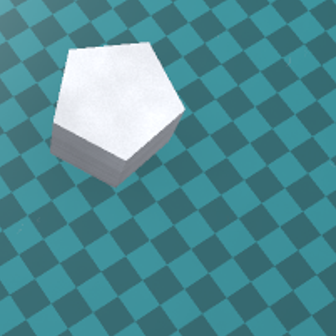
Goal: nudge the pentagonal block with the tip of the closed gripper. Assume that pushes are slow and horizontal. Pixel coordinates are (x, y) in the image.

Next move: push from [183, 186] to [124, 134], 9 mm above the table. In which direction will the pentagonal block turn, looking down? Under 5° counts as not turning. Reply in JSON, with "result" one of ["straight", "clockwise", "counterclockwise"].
{"result": "straight"}
